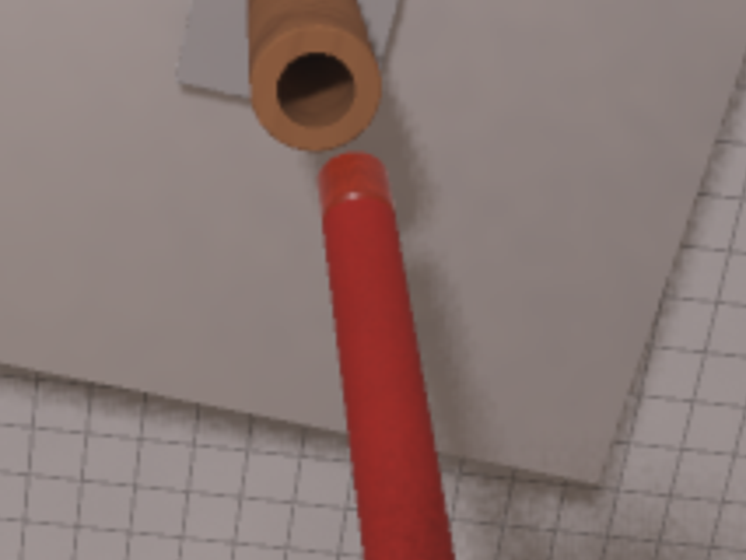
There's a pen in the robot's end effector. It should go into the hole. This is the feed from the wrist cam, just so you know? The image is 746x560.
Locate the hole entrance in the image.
(315, 90)
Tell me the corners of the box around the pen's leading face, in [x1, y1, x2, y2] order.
[324, 152, 379, 194]
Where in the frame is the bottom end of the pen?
(351, 173)
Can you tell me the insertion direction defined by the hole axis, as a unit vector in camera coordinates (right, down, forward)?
[0.00, -0.33, 0.94]
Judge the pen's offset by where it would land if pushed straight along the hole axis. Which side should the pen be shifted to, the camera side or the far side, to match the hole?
The camera side, 10.4 mm.
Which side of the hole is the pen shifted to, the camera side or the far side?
The far side, 10.4 mm.
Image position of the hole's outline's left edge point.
(277, 98)
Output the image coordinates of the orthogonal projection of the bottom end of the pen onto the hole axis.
(317, 96)
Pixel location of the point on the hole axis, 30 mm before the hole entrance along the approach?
(330, 174)
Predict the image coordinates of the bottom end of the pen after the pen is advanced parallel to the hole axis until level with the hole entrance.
(350, 166)
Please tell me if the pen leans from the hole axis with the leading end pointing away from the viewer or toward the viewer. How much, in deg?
22° toward
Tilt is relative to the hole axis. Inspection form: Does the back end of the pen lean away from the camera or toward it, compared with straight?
The back end leans 22° away from the camera.
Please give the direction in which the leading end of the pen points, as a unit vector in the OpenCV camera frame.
[-0.04, -0.65, 0.76]
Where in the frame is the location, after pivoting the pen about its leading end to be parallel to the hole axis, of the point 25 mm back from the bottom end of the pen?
(368, 252)
